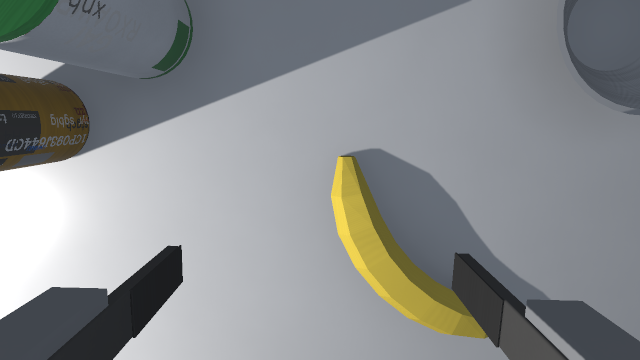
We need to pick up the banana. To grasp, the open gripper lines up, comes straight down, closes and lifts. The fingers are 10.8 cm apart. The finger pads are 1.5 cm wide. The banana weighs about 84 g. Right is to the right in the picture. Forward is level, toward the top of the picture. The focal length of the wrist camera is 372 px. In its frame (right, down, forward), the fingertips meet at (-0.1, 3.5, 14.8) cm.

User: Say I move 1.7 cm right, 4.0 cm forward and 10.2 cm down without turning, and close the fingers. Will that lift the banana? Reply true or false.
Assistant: false

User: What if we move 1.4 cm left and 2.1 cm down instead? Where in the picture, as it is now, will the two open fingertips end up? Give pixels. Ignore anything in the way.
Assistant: (169, 245) and (406, 251)

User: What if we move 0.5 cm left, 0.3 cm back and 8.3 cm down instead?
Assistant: (223, 216) and (397, 220)
